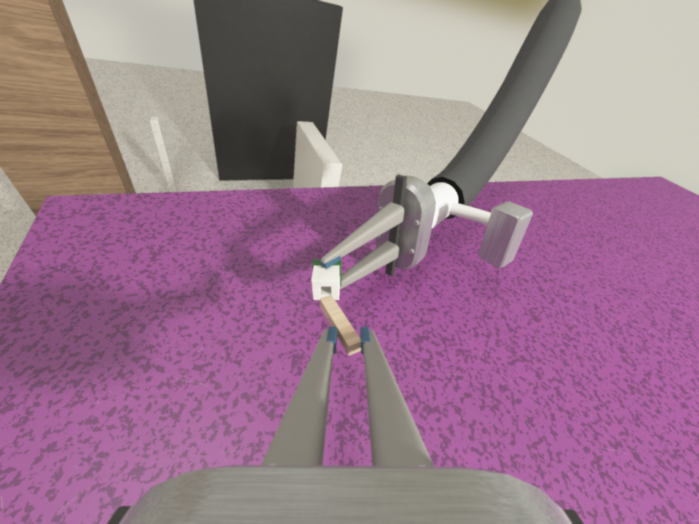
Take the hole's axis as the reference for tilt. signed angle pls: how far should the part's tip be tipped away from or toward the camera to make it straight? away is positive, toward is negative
-5°

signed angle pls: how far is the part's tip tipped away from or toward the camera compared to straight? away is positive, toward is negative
+5°

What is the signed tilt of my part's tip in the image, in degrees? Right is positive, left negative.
-26°

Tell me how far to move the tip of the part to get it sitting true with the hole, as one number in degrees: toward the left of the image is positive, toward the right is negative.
-26°

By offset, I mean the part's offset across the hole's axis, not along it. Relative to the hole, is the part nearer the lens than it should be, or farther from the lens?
Nearer
